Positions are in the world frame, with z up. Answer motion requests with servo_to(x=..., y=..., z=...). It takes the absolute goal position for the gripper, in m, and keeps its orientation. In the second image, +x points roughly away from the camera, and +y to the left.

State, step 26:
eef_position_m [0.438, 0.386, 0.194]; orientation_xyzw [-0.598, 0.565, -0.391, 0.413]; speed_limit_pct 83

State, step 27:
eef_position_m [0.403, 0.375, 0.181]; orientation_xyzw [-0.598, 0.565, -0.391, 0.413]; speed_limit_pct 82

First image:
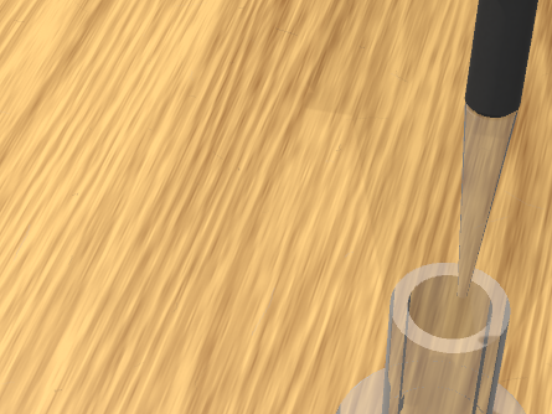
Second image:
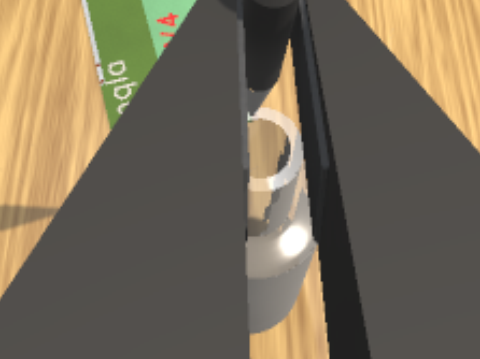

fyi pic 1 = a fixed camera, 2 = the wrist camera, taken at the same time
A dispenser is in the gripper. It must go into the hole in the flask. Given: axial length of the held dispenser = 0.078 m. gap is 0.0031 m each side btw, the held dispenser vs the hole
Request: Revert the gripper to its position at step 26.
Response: servo_to(x=0.438, y=0.386, z=0.194)
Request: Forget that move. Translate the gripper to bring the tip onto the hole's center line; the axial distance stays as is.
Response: servo_to(x=0.399, y=0.373, z=0.181)
